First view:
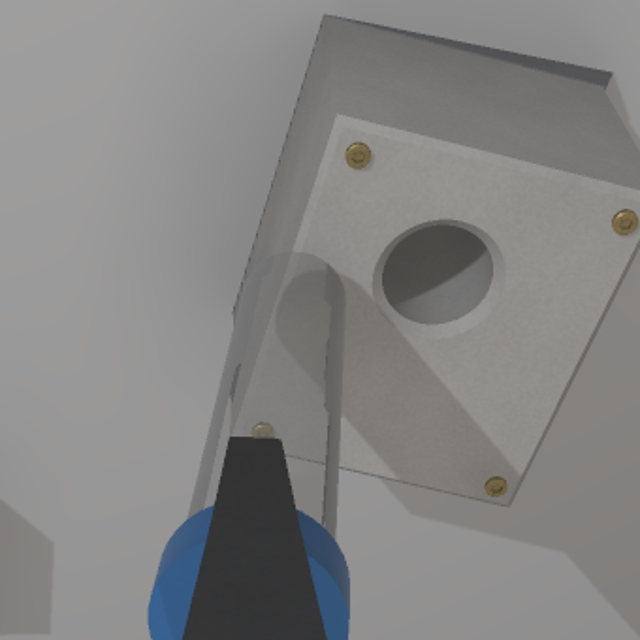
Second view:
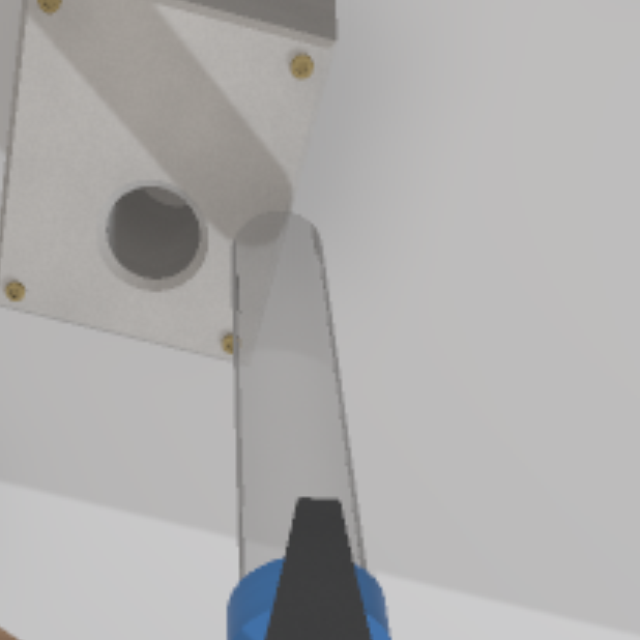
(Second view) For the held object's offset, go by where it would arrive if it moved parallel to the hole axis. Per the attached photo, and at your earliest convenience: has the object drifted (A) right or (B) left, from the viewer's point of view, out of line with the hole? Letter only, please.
A

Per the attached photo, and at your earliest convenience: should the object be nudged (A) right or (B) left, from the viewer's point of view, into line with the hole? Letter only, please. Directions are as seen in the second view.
B

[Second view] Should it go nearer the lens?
No

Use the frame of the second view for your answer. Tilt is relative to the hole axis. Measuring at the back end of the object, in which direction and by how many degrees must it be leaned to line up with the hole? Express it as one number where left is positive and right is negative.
+6°

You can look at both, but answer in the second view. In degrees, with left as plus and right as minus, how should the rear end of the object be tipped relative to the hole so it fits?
+6°

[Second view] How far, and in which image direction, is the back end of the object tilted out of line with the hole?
6° to the right

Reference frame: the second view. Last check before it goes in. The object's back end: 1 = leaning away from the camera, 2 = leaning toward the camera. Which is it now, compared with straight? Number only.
1

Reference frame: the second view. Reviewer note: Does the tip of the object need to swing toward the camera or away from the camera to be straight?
The tip needs to swing 7° away from the camera.
